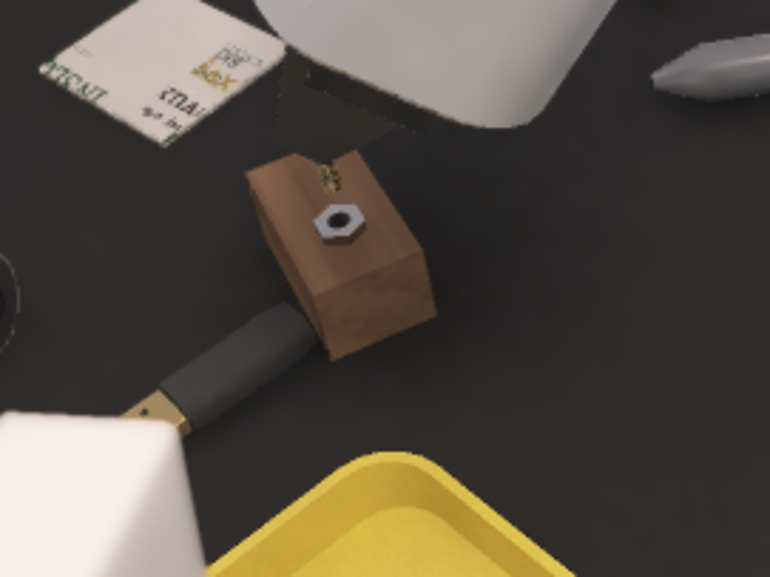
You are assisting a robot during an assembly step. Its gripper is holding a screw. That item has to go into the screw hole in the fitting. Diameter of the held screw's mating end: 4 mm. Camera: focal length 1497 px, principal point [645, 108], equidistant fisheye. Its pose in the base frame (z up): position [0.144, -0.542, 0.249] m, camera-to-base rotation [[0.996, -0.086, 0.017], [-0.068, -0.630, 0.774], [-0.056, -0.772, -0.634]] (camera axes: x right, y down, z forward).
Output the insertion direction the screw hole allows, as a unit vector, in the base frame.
[0.00, 0.00, -1.00]

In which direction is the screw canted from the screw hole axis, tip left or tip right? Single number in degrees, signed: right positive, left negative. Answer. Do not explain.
0

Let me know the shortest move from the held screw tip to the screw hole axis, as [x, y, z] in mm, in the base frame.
[-0.5, 0.3, 0.0]

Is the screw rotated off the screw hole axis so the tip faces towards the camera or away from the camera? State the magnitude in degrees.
Can't tell exactly from this view: somewhere between 7° towards and 28° away. A closer look or another angle would help.
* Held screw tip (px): [332, 187]
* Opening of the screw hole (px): [339, 220]
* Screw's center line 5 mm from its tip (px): [328, 170]
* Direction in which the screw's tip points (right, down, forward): [0.06, 0.77, 0.63]
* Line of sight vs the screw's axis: 50°
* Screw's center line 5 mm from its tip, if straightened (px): [328, 170]
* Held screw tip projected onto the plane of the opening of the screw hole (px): [341, 221]
